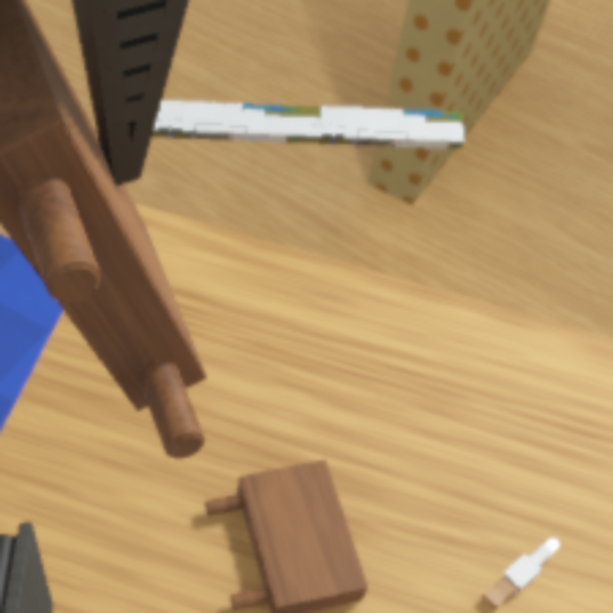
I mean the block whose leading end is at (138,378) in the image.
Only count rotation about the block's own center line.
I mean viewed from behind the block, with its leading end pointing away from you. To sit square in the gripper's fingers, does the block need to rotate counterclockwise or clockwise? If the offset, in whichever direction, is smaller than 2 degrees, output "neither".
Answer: counterclockwise
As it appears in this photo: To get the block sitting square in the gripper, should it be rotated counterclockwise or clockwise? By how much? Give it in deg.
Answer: clockwise, 15 degrees
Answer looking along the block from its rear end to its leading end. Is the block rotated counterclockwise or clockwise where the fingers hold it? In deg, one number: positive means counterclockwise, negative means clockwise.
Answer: -15
